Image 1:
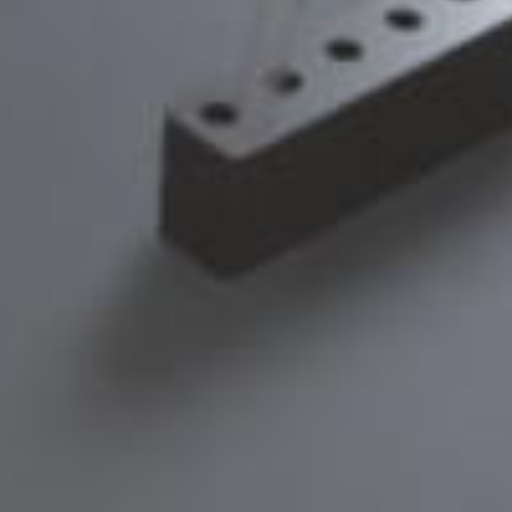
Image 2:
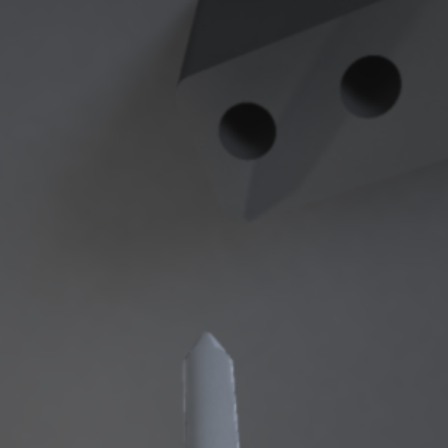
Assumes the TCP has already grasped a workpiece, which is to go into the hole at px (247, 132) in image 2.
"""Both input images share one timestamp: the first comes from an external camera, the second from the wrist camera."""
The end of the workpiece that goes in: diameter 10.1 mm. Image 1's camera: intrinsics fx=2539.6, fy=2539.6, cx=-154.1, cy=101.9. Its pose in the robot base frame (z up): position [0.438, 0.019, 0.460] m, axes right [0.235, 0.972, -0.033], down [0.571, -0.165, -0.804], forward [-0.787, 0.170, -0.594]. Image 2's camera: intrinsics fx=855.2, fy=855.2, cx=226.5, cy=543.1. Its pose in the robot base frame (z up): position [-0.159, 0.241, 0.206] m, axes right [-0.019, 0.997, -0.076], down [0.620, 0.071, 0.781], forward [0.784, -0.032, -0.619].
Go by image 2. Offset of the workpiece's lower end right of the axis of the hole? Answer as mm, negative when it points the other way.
-2.6
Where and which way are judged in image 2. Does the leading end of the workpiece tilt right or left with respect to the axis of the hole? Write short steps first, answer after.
Leading end at (206,337)
30 mm back along its center line: (211,439)
If it were straight, that would be at (191,437)
The difference has a component of 19.8 px right
At about 5.3 px/mm, that's 19.8 / 5.3 = 3.7 mm
Its rear end leans asin(3.7 / 30) = 7° that way, so its leading end points left
Final answer: left
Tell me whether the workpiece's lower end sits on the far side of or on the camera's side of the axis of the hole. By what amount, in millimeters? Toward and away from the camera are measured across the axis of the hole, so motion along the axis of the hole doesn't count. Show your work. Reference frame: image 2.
Image 2: leading end at (206,337), hole at (247,132)
Image 1: leading end at (247,142), hole at (219,114)
Let g be the gap along the axis, d the offset away from image 2's camera, and s the offset to the right in image 2
s ≈ -2.6 mm
In image 2 it looks 39.6 mm out along the axis: 0.44 g + 0.9 d + 0.01 s = 39.6
In image 1 it looks -6.8 mm out along the axis: 0.8 g - 0.57 d + 0.17 s = -6.8
Solving: g = 17.4 mm, d = 35.5 mm
Final answer: 35.5 mm to the far side
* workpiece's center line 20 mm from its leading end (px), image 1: (262,78)
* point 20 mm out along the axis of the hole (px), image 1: (223,54)
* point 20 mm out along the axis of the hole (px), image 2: (240,186)
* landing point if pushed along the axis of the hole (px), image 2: (213,287)
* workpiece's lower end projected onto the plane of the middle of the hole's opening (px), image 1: (243,195)
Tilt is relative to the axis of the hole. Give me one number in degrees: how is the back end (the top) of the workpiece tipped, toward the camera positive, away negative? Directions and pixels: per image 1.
-2°
